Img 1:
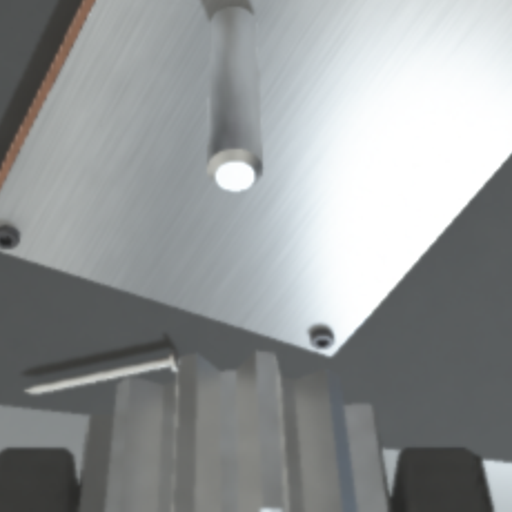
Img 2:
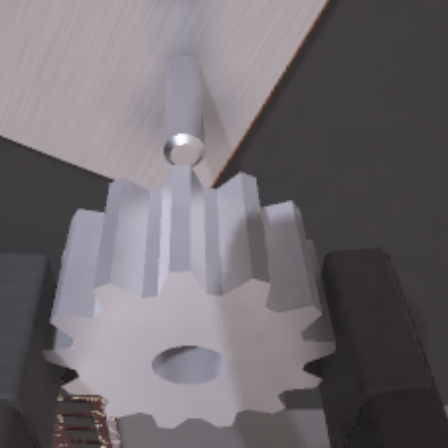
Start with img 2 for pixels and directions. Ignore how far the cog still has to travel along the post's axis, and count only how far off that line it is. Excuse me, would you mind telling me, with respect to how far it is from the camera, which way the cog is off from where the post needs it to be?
Too near the camera
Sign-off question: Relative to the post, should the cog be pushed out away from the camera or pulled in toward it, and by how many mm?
Out away from the camera, 7.5 mm
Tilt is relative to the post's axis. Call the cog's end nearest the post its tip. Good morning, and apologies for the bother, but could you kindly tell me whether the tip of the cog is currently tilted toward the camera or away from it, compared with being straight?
Toward
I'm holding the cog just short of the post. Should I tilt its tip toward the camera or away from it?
Away from the camera.
